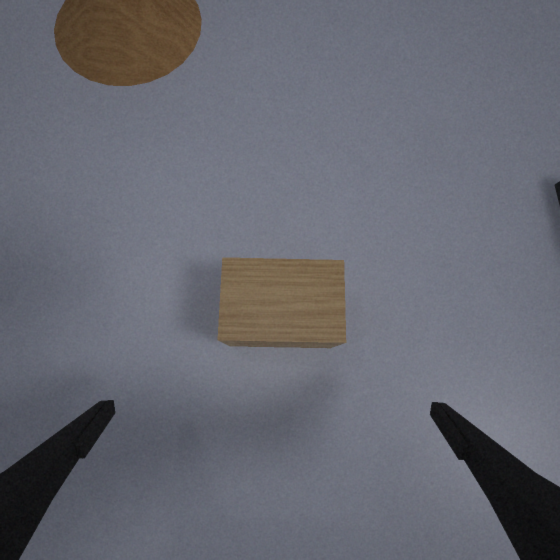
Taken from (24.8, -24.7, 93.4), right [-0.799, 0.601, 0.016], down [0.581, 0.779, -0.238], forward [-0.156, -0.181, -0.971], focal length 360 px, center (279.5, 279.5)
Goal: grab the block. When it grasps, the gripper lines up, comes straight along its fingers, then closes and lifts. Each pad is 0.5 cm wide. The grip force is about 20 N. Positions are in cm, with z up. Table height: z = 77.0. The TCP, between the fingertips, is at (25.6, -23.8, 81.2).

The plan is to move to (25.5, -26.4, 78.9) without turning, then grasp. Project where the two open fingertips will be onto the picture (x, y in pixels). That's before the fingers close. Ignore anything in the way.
(107, 344) and (362, 346)

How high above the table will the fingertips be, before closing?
1.9 cm

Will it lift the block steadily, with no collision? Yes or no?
No
